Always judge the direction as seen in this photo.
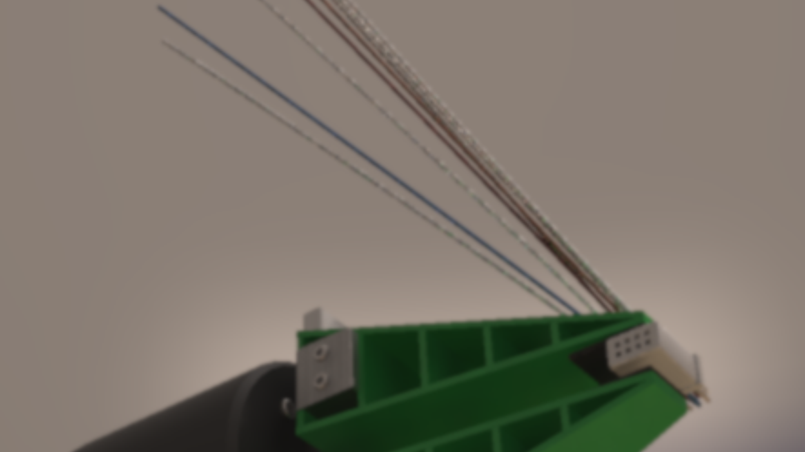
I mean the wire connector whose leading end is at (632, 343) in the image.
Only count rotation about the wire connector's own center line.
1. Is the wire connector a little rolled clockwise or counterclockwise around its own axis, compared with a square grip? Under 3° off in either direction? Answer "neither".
neither
